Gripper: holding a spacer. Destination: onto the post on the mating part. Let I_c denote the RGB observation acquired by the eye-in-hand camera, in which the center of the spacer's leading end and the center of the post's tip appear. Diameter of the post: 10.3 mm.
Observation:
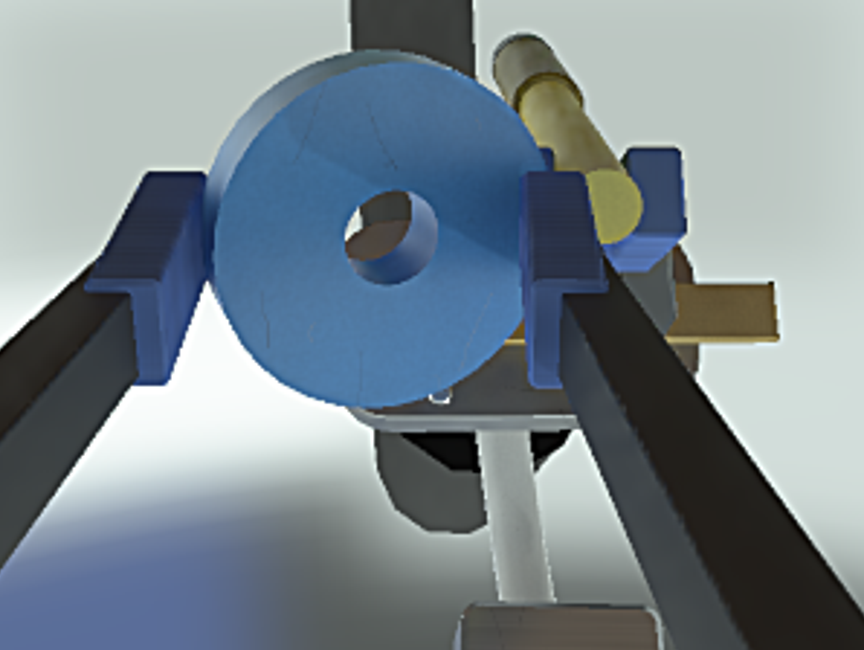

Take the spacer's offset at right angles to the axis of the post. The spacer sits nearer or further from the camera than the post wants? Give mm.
Nearer, 8.9 mm.
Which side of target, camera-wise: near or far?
Near.
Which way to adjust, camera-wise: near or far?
Far.
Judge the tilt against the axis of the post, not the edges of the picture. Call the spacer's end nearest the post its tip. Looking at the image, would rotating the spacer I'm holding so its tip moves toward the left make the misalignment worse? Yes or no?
Yes
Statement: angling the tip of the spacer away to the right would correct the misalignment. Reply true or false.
true
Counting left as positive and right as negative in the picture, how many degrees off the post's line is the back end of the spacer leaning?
-18°
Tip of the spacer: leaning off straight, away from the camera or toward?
Toward
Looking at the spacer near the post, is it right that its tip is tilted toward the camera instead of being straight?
Yes
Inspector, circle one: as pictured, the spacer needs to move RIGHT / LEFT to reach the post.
Right
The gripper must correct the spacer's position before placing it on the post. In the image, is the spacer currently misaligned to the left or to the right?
To the left
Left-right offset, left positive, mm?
29.8 mm
